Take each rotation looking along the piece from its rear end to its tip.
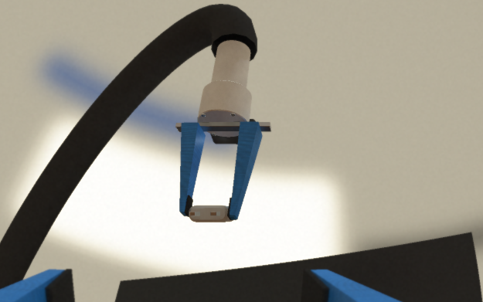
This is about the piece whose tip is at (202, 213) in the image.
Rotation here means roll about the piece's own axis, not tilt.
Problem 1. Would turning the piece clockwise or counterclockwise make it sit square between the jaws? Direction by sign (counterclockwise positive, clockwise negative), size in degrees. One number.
4

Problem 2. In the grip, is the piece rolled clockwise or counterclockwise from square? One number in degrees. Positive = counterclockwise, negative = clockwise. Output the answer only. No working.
-4
